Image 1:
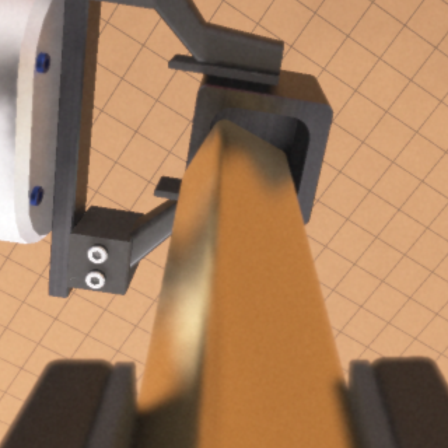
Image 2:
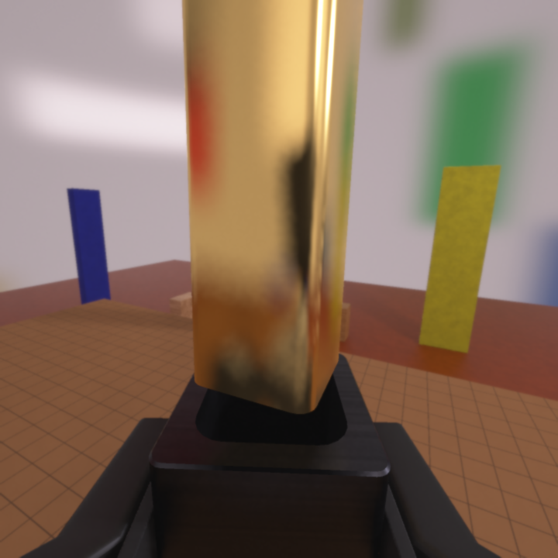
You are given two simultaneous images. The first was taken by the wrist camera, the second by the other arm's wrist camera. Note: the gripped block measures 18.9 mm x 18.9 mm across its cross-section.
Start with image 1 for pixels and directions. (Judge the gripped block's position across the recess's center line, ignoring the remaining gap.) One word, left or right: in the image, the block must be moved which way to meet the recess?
right

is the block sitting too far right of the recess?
no

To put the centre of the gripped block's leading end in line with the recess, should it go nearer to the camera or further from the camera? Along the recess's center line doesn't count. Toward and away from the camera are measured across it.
Further

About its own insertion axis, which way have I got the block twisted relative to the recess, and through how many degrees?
Clockwise, through 22 degrees.

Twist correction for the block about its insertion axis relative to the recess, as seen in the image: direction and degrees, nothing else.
counterclockwise 22°
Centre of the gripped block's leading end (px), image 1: (234, 168)
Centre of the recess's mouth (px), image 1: (255, 159)
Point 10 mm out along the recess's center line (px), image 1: (256, 175)
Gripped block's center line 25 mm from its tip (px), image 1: (235, 223)
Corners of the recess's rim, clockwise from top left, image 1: (213, 104), (314, 120), (294, 210), (198, 196)
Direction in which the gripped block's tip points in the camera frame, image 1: [-0.06, -0.27, 0.96]
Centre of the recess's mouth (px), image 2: (272, 392)
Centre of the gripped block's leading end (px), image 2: (272, 367)
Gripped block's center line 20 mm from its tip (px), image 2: (274, 245)
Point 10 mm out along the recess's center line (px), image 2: (274, 342)
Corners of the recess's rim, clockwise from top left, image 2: (220, 357), (329, 360), (354, 446), (185, 440)
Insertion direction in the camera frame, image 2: [-0.03, 0.97, 0.23]
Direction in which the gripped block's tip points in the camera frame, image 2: [-0.02, 0.98, 0.19]
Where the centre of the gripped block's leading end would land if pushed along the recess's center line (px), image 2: (270, 410)
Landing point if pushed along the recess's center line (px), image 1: (235, 155)
